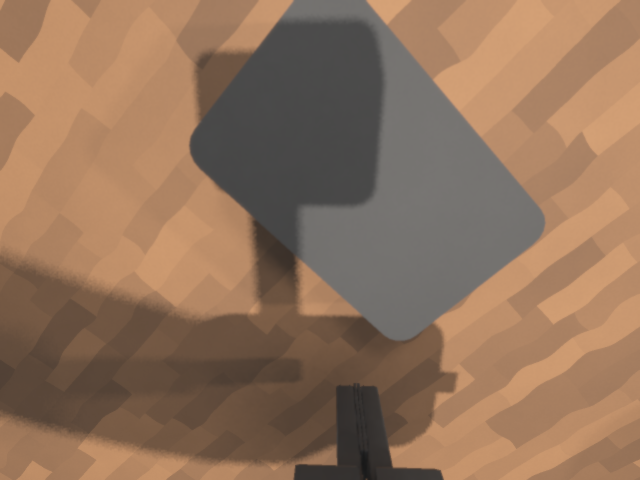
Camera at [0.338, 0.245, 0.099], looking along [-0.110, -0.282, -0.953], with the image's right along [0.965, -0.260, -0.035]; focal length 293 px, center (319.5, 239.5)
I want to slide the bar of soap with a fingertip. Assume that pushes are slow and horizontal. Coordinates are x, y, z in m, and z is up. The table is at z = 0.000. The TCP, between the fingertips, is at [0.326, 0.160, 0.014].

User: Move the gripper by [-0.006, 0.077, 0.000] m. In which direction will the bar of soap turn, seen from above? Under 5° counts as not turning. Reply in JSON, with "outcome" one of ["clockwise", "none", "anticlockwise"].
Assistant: {"outcome": "clockwise"}

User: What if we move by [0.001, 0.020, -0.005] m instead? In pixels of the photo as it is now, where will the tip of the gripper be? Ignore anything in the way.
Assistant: [345, 340]
